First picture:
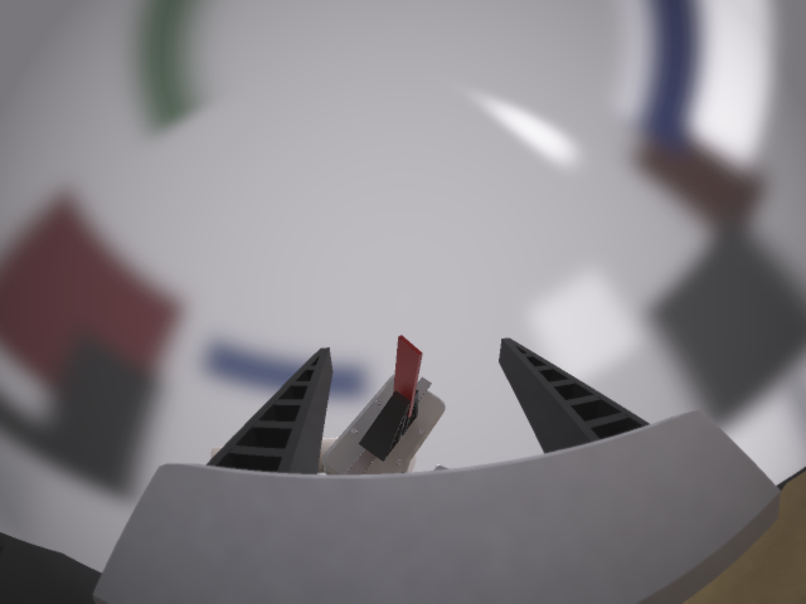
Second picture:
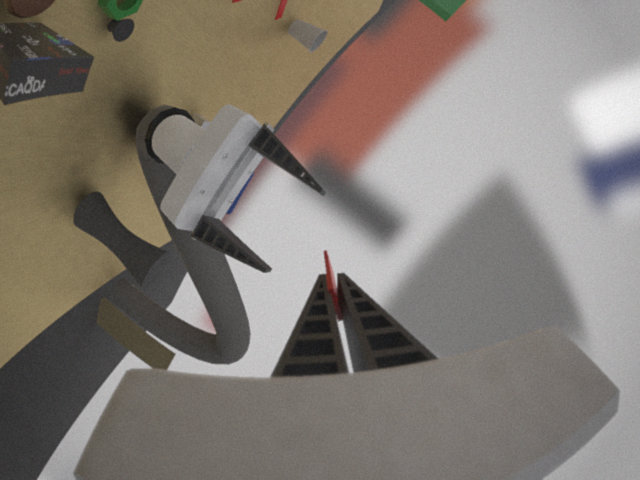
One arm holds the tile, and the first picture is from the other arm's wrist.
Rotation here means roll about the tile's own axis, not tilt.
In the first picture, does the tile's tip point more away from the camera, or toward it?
Toward
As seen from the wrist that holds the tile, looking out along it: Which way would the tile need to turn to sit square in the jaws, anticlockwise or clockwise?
Clockwise
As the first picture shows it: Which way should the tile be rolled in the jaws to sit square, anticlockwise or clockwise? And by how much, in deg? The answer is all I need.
Anticlockwise, 15°
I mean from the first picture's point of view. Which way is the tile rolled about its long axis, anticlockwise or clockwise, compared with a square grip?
Clockwise
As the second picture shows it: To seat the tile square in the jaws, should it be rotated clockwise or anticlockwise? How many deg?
Clockwise, 15°
